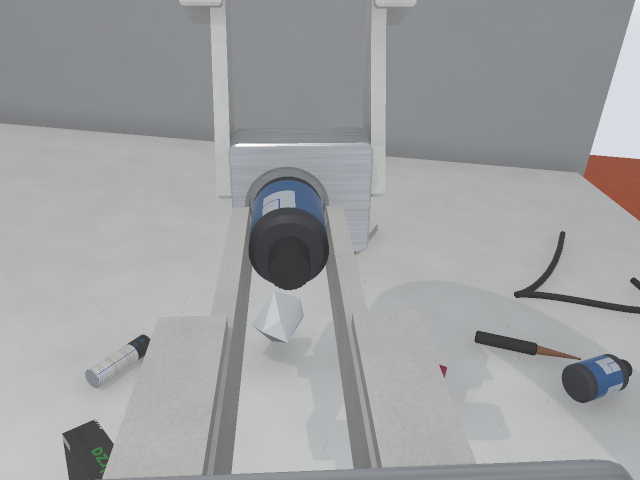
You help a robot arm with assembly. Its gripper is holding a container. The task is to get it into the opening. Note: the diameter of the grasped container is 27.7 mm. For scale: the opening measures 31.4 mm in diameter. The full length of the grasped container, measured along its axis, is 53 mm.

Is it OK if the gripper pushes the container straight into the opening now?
Yes. It's lined up and straight, so guide it straight in.
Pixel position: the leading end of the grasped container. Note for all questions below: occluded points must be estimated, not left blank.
(287, 206)
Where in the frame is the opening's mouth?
(287, 206)
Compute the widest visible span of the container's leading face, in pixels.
58
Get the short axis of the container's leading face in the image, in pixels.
53
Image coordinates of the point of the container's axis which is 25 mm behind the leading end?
(288, 233)
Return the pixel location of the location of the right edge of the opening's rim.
(325, 206)
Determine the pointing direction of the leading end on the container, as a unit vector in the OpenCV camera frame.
[-0.06, -0.45, 0.89]
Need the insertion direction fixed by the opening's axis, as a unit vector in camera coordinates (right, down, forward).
[-0.06, -0.45, 0.89]
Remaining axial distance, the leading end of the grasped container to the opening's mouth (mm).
1 mm
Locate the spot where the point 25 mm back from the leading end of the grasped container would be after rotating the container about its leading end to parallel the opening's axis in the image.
(288, 234)
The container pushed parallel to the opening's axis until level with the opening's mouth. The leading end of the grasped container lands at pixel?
(287, 205)
